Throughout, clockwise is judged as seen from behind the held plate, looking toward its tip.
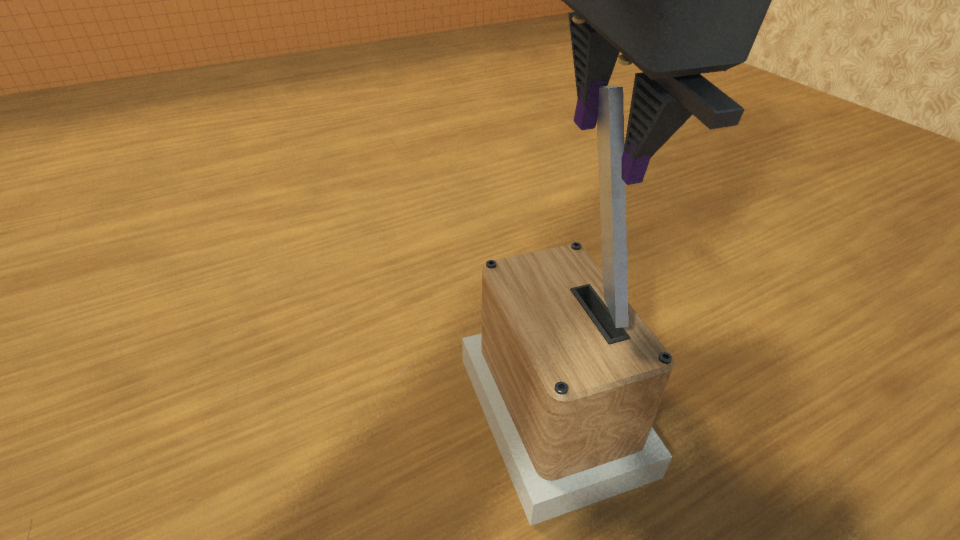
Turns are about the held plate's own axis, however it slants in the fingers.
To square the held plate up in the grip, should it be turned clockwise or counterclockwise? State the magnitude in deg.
counterclockwise, 21°
